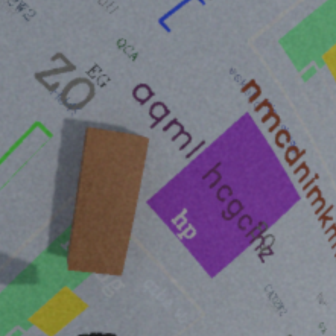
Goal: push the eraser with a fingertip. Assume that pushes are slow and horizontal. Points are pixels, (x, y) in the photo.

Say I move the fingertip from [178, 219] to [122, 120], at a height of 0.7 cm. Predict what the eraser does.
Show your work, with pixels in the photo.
In the photo, it goes mostly up.
The center of mass is at [104, 202].
The push's line passes right of the center of mass.
Pushing up, right of the center of mass, turns it counterclockwise.
Answer: It slides, and turns counterclockwise by about 25° (seen from above).
